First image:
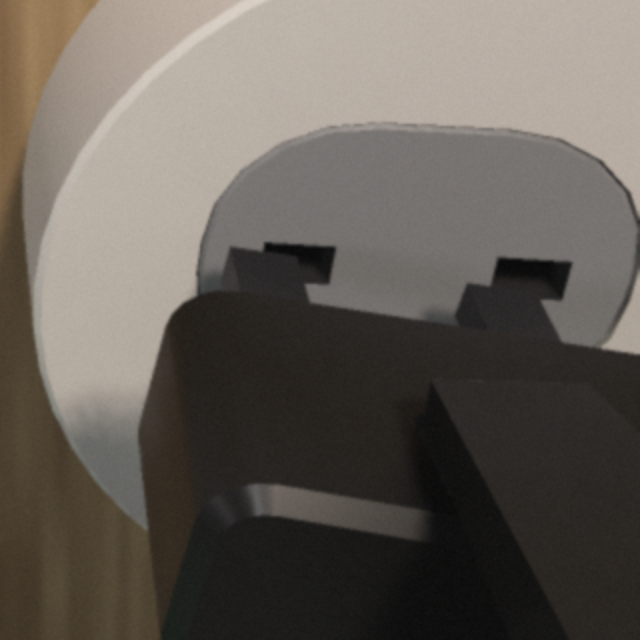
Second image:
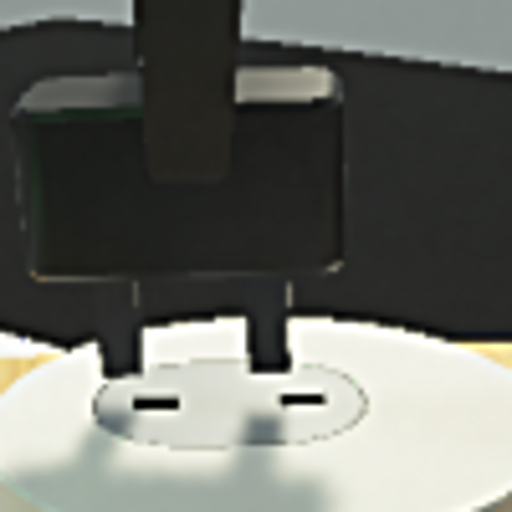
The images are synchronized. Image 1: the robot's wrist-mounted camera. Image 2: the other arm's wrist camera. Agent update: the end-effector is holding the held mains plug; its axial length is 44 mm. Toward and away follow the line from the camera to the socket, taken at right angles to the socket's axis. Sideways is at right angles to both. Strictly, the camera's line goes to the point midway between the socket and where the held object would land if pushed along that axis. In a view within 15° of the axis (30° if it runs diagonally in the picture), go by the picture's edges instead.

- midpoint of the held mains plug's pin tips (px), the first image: (374, 282)
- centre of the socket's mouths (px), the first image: (412, 271)
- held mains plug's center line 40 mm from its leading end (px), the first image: (494, 613)
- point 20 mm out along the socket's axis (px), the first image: (478, 400)
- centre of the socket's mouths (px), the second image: (229, 401)
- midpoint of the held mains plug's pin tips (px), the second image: (196, 371)
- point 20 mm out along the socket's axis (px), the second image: (227, 274)
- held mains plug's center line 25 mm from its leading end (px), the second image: (185, 213)
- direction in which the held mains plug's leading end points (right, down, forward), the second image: [0.06, 0.92, 0.39]
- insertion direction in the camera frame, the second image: [0.02, 0.94, 0.35]
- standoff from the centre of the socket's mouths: 0.004 m
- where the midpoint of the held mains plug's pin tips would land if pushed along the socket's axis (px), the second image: (196, 398)
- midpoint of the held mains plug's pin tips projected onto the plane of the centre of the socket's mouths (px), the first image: (362, 257)

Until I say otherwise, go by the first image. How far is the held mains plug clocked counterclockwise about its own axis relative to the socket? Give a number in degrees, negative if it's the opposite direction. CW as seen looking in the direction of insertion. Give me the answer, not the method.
-4.9

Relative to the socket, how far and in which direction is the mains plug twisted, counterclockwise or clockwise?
It's twisted 4.9° clockwise.

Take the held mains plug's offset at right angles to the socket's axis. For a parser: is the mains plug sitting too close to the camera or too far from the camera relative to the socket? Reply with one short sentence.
It is too close to the camera.

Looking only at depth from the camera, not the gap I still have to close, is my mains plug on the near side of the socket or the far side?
It's on the near side.

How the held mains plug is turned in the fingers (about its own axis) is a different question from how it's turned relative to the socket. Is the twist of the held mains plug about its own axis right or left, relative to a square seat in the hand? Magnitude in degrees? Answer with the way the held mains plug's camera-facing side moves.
right, 7.6 deg

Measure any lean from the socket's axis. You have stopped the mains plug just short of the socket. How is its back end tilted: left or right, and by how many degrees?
Left, 3.1°

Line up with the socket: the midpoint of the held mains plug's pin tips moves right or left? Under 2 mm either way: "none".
right

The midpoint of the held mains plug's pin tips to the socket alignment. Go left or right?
right

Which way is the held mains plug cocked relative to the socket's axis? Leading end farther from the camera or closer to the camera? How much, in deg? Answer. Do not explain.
closer, 1.1 deg

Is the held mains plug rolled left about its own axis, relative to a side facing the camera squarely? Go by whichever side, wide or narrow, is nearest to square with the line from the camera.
no
